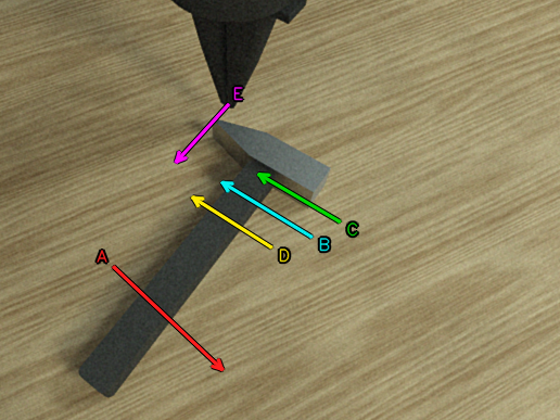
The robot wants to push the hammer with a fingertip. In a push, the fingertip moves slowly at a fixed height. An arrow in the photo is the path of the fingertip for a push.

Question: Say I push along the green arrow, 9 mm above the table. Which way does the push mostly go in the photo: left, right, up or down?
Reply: left

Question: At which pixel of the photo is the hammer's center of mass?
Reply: (265, 173)

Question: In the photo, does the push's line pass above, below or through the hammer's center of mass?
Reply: Through it

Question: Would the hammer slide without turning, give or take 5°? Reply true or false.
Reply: true
